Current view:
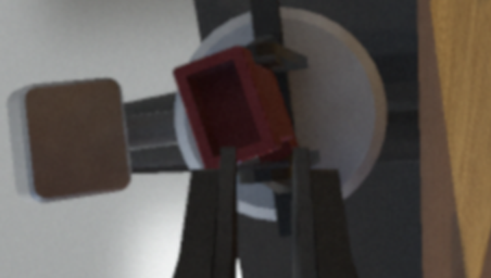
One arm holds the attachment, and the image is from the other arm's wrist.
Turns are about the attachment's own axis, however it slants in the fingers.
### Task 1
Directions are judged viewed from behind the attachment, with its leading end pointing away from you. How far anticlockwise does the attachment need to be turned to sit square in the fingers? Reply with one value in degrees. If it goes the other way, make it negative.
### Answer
+12.2
